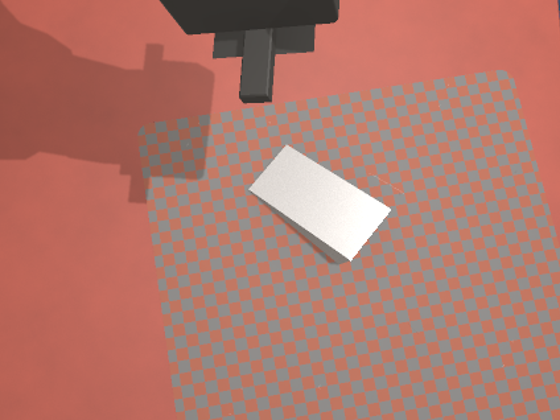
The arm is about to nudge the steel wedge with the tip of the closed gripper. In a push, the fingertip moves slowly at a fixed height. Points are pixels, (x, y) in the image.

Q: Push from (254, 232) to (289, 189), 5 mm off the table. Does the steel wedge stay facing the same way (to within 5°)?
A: No.
